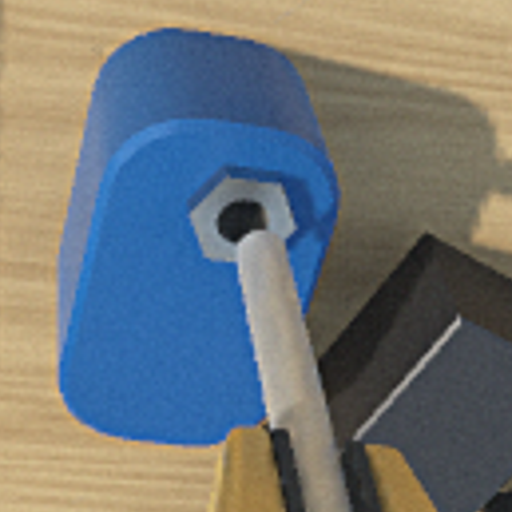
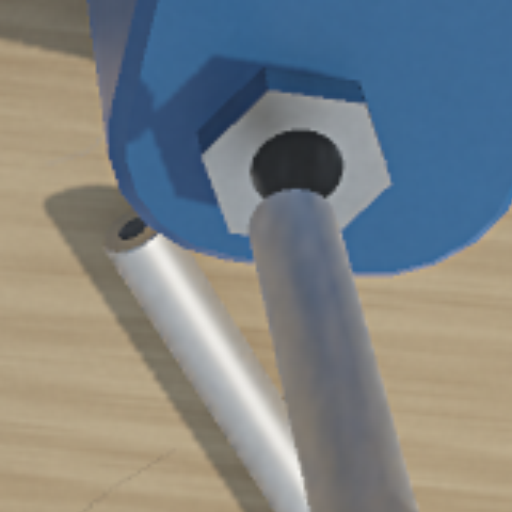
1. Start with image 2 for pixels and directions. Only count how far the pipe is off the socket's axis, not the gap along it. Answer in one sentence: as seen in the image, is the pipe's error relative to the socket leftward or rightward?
Its error is leftward.
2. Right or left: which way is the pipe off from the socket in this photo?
It's off to the left.
